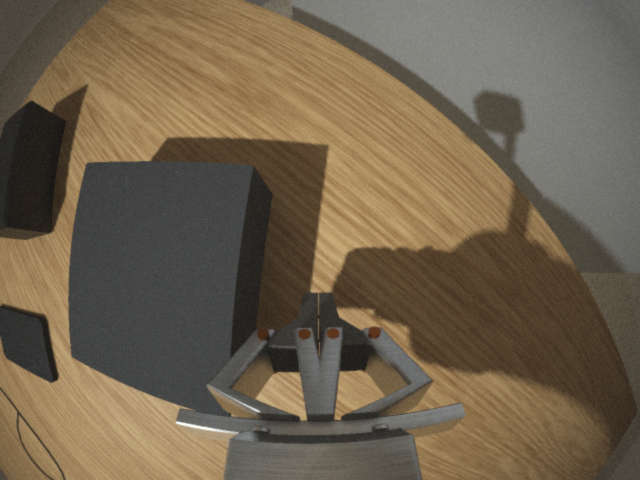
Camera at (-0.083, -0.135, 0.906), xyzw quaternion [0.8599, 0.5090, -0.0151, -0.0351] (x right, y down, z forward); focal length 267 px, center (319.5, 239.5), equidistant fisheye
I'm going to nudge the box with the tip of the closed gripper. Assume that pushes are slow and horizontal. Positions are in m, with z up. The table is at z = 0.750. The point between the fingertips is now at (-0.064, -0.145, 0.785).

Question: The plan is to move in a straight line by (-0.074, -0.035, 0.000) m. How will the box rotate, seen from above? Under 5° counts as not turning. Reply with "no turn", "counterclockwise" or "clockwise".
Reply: counterclockwise

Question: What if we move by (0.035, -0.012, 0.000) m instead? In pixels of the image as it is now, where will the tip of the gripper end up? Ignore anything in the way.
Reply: (331, 380)

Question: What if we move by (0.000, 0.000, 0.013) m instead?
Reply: (318, 313)

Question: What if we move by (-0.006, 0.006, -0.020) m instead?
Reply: (322, 286)

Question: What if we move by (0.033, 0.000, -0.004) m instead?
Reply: (350, 362)
